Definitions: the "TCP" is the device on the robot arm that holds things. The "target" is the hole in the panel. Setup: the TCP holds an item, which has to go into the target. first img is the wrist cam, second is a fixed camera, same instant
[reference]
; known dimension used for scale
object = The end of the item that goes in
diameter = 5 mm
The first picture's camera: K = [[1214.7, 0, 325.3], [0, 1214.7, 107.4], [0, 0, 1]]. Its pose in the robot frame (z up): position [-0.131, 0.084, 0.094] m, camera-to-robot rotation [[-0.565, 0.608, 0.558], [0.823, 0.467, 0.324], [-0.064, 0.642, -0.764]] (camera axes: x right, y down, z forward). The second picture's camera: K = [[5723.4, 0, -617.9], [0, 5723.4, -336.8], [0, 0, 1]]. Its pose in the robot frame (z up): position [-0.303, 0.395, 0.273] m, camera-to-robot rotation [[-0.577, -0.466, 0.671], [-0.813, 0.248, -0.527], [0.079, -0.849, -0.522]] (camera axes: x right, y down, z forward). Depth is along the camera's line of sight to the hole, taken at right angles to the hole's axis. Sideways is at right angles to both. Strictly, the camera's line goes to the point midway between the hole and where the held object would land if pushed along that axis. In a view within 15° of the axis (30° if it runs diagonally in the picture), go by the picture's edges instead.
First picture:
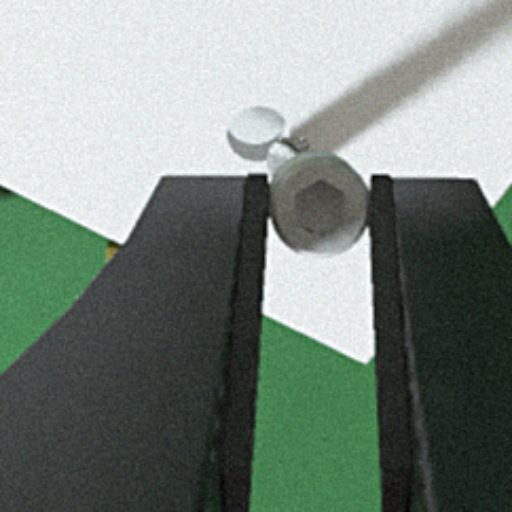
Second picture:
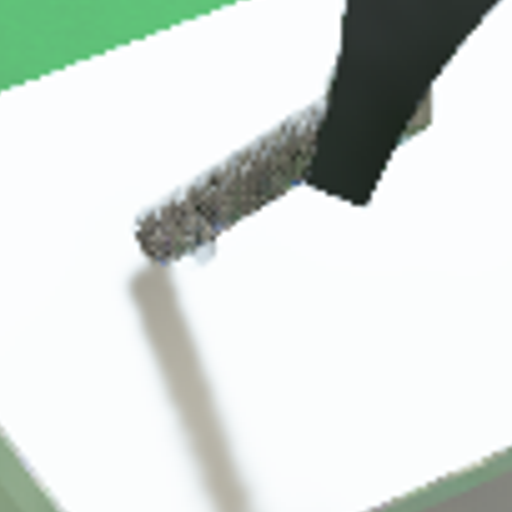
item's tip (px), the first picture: [291, 160]
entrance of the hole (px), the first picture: [258, 134]
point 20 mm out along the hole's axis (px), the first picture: [271, 242]
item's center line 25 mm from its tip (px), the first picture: [316, 201]
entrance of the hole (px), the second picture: [180, 238]
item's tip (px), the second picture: [154, 237]
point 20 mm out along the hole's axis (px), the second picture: [270, 80]
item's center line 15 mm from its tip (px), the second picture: [280, 159]
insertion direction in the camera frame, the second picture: [-0.25, 0.67, 0.70]
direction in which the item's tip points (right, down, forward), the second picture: [-0.55, 0.47, 0.69]
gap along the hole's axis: 2.0 mm
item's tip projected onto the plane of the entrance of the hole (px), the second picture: [146, 253]
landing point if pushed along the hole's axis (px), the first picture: [289, 151]

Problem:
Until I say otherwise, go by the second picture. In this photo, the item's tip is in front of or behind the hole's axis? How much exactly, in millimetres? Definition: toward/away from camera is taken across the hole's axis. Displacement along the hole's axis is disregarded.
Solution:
in front, 3.2 mm

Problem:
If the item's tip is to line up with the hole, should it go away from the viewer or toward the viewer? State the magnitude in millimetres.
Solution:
away, 3.2 mm

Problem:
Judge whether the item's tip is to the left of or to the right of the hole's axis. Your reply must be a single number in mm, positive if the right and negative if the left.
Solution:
-1.8

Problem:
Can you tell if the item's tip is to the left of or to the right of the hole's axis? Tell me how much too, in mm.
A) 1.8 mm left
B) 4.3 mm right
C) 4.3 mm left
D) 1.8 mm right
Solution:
A

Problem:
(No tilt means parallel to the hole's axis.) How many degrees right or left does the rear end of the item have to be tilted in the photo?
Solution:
21° left.

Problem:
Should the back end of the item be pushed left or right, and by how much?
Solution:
Left, 21°
